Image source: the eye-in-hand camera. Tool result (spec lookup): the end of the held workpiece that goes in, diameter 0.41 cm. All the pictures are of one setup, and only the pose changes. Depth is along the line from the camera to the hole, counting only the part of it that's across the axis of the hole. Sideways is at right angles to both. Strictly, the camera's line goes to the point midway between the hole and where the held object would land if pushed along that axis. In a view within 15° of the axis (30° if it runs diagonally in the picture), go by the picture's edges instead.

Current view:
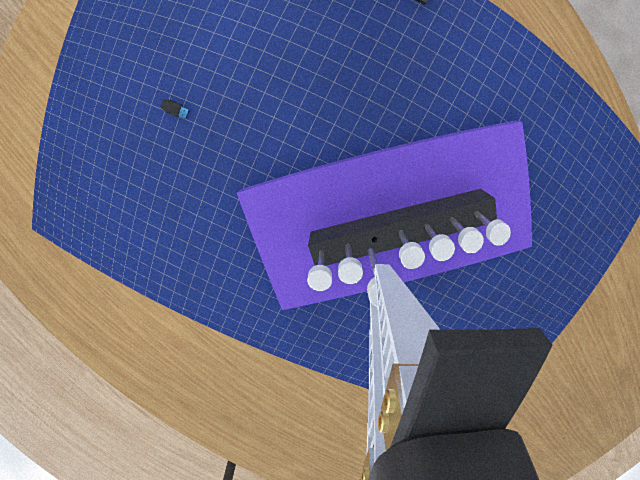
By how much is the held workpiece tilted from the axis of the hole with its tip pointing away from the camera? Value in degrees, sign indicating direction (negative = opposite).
5
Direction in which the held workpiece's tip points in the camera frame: [0.04, -0.31, 0.95]

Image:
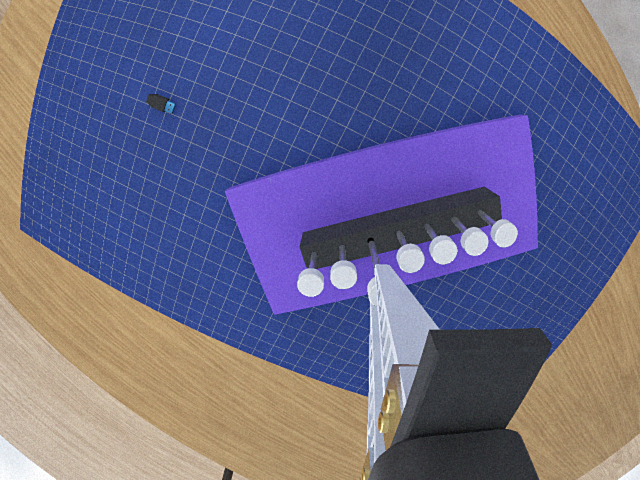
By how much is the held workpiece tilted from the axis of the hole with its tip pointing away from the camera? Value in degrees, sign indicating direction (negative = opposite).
0
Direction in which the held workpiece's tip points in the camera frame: [0.04, -0.39, 0.92]

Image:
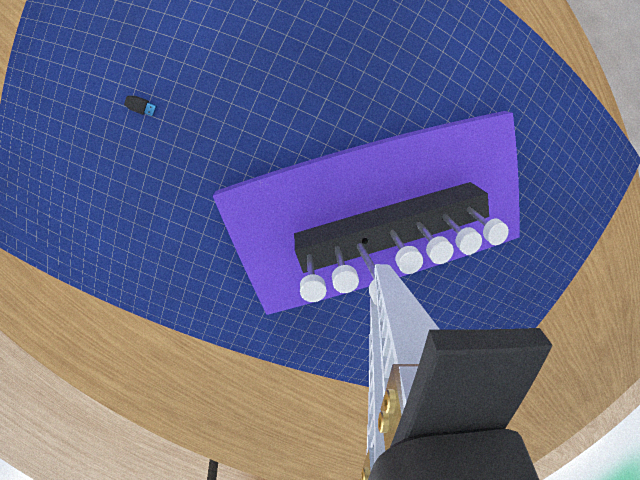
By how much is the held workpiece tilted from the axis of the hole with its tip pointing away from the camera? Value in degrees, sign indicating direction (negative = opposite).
4
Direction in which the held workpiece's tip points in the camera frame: [-0.11, -0.36, 0.92]

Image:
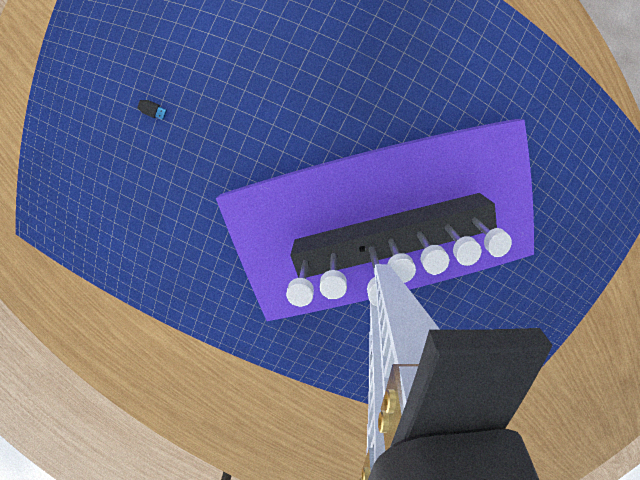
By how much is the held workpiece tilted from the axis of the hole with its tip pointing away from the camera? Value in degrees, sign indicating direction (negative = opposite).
4
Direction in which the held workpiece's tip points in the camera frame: [0.05, -0.33, 0.94]

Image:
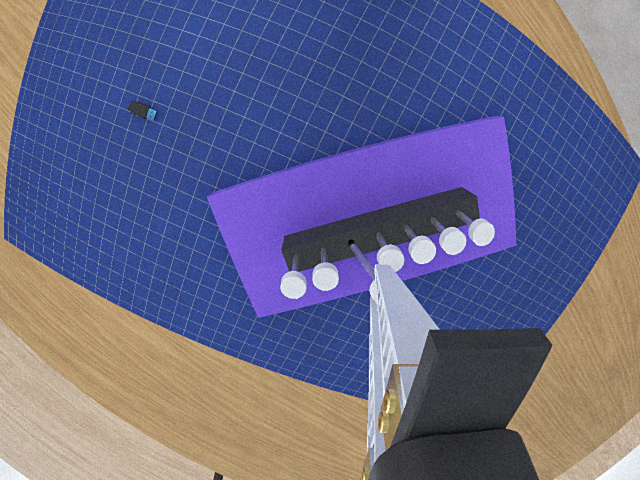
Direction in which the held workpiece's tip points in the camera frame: [-0.19, -0.36, 0.91]

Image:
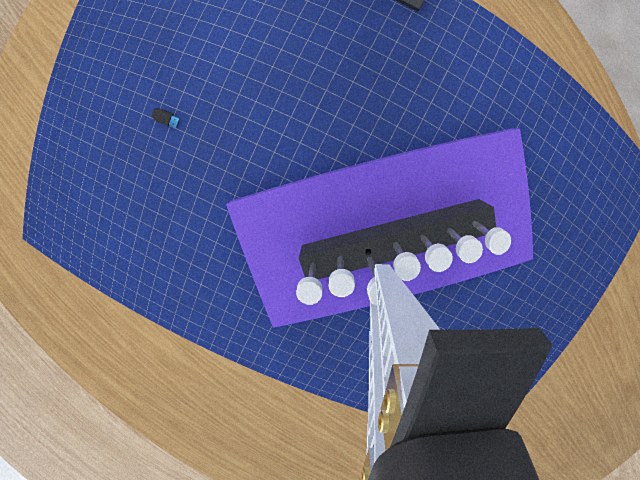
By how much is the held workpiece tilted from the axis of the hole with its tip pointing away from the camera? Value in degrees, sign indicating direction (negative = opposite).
6
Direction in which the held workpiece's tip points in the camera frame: [0.03, -0.21, 0.98]
